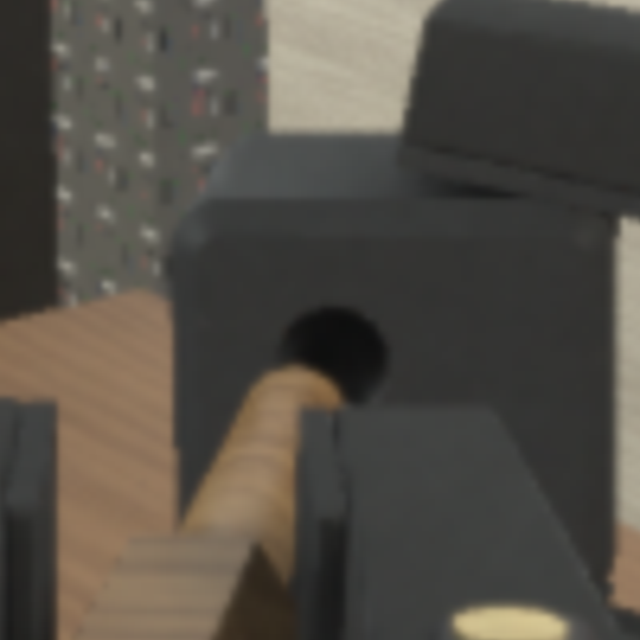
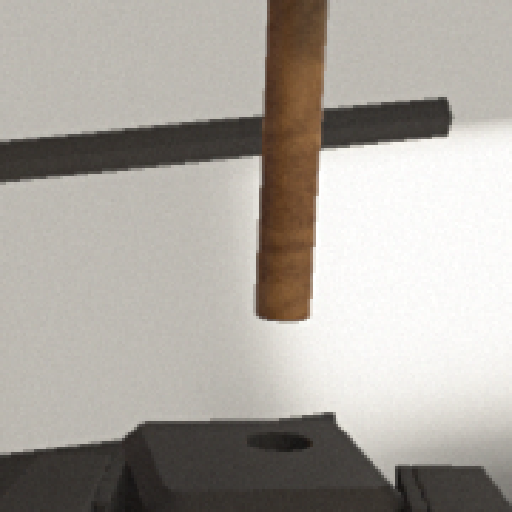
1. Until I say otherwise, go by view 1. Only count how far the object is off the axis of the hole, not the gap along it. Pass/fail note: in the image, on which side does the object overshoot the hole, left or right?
Left
